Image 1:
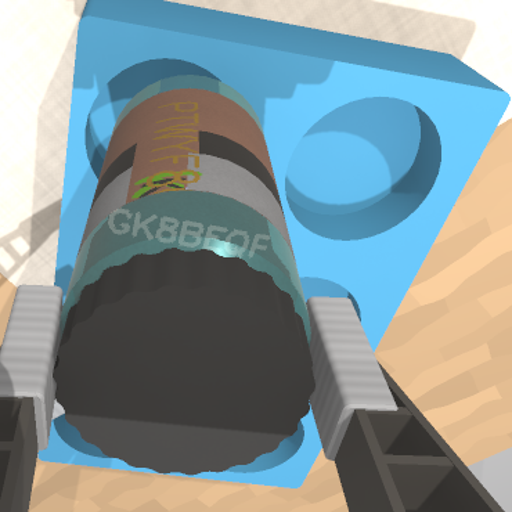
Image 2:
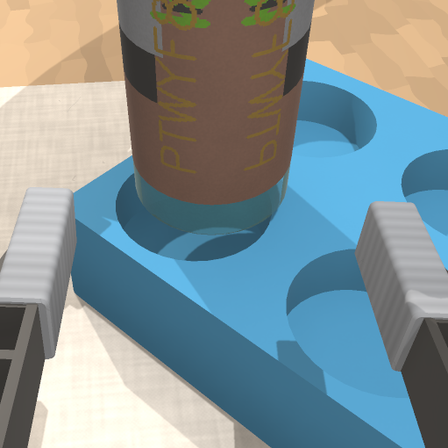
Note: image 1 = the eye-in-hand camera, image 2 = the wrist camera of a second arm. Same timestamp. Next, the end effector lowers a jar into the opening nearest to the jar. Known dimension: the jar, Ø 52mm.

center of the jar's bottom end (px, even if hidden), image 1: (186, 153)
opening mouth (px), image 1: (163, 141)
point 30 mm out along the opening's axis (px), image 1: (166, 179)
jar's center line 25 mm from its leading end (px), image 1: (185, 185)
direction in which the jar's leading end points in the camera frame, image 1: [0.07, -0.62, 0.78]
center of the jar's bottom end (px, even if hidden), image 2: (210, 182)
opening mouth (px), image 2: (193, 203)
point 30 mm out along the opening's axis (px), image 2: (196, 132)
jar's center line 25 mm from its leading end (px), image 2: (212, 125)
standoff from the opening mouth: 5 mm
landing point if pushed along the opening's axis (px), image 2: (210, 193)
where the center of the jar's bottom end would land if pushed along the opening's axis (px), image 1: (185, 147)
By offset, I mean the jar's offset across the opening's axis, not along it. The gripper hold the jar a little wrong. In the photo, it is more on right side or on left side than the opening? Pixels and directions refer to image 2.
Right side
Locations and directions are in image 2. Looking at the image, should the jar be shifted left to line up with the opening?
Yes
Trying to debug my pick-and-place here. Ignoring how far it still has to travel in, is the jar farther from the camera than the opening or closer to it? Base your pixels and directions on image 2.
Farther
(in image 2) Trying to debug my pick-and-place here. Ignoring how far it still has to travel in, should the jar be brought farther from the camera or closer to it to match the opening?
Closer
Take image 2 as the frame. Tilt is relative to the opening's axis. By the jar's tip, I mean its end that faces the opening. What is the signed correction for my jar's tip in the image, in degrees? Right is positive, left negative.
-2°
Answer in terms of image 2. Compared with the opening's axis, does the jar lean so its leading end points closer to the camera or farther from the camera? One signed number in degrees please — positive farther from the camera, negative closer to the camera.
3
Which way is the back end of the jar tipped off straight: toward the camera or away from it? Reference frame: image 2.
The back end is tipped toward the camera.
